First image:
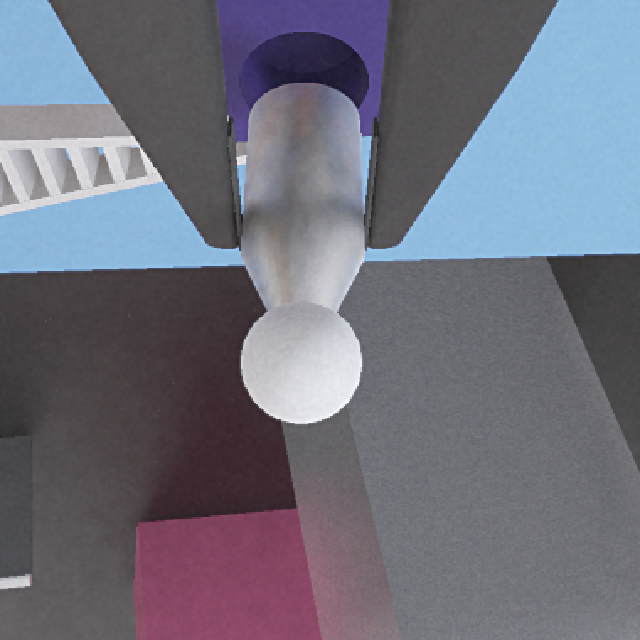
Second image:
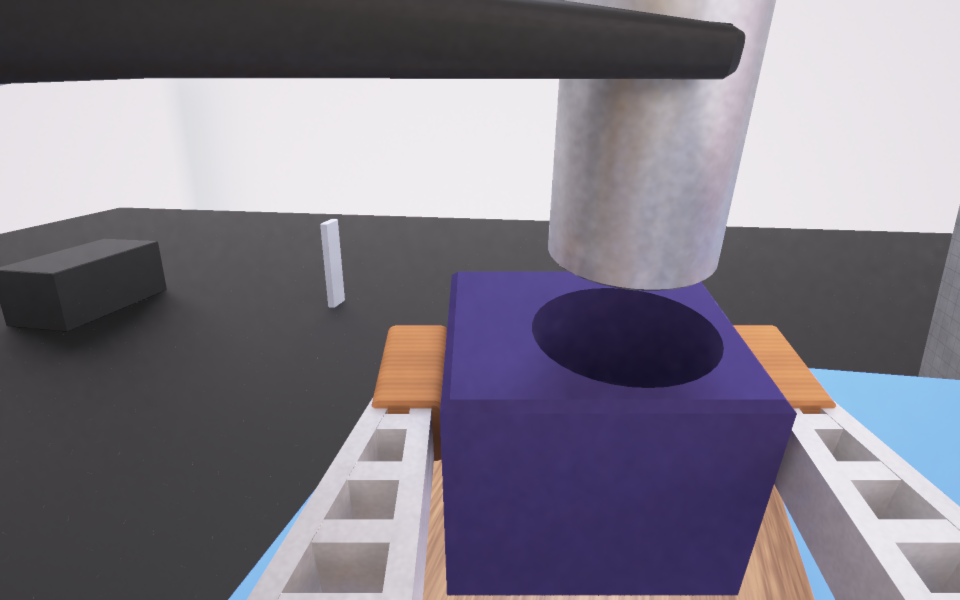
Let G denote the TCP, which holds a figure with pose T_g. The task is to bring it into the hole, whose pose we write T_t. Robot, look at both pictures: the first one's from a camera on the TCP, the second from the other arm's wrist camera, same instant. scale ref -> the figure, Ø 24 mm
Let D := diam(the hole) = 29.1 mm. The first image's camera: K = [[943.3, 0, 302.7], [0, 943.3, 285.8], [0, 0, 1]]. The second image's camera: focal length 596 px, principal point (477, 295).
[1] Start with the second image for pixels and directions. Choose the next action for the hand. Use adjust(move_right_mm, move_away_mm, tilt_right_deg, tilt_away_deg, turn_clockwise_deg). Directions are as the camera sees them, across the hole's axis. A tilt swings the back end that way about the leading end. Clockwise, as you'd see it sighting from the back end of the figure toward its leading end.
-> adjust(0.8, 0.1, 0, 1, 0)

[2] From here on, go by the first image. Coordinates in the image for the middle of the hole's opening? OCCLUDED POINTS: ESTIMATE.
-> (304, 84)

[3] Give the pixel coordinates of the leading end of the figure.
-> (304, 123)

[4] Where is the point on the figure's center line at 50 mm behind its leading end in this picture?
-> (301, 315)

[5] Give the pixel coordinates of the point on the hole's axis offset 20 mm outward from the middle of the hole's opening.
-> (304, 148)

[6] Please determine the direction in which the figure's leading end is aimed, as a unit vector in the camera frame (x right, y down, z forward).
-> [0.01, -0.81, 0.59]

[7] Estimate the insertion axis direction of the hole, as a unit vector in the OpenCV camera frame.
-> [0.00, -0.81, 0.59]

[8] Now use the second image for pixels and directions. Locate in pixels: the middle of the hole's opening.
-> (625, 331)

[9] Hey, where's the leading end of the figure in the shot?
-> (630, 253)

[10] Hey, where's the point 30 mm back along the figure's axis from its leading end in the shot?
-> (661, 29)

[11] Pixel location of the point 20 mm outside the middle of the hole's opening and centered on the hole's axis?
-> (641, 210)

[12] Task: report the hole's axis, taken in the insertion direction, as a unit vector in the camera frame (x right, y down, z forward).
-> [0.00, 0.88, 0.48]

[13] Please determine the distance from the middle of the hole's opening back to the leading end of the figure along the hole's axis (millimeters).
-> 13 mm

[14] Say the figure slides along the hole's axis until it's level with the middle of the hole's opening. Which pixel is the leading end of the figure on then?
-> (619, 330)

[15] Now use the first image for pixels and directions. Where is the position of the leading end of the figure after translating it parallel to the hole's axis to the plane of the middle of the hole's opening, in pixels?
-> (304, 81)

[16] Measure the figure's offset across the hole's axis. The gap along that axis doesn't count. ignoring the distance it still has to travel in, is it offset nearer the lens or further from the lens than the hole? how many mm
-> nearer the lens, 1 mm

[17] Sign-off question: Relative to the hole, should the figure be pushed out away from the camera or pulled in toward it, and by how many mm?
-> Out away from the camera, 1 mm
